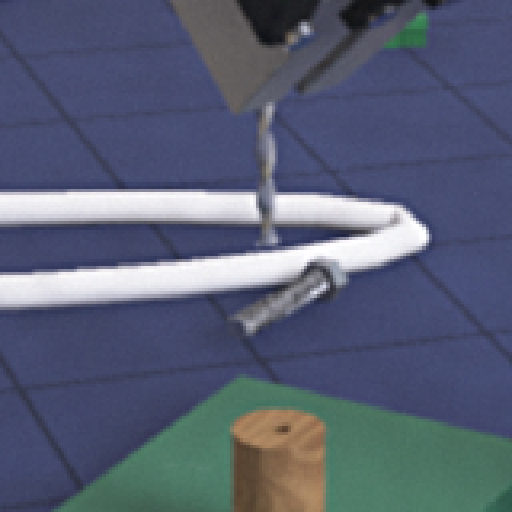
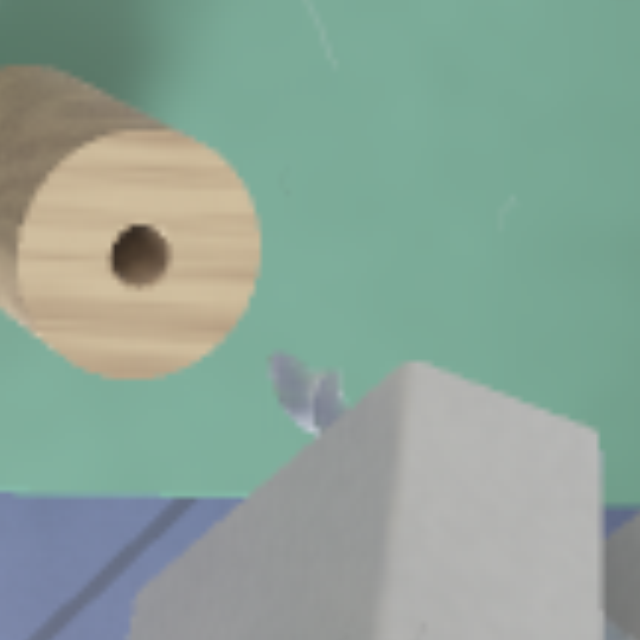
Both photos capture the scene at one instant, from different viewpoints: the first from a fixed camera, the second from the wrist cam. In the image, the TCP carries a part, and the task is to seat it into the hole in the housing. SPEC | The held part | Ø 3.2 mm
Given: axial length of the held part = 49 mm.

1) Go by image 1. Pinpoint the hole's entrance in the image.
(278, 428)
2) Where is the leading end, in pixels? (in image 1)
(268, 243)
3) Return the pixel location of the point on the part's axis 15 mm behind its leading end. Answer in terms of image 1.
(264, 151)
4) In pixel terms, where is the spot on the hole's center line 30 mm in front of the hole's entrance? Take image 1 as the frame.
(279, 246)
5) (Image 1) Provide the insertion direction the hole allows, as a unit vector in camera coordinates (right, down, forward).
[-0.06, 0.87, 0.50]
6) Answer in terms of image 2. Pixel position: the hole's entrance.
(140, 255)
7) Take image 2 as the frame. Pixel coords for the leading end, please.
(295, 375)
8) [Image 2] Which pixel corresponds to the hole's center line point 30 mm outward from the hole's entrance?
(337, 380)
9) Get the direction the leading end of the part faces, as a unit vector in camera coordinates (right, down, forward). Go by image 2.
[-0.30, -0.31, 0.90]
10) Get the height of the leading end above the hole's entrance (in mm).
31.3
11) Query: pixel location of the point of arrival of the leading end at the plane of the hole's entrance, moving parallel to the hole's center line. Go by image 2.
(95, 244)
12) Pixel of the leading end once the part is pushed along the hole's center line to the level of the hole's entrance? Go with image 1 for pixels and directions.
(267, 434)
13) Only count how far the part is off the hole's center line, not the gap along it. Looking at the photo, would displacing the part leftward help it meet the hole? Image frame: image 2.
No
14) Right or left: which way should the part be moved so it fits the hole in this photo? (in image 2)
right
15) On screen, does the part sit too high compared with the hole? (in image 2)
Yes
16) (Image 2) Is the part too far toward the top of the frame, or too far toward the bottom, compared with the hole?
Too far toward the top
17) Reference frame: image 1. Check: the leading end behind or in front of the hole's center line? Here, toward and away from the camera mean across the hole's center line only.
In front
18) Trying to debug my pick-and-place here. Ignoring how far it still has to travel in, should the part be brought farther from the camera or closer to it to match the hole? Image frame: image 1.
Farther
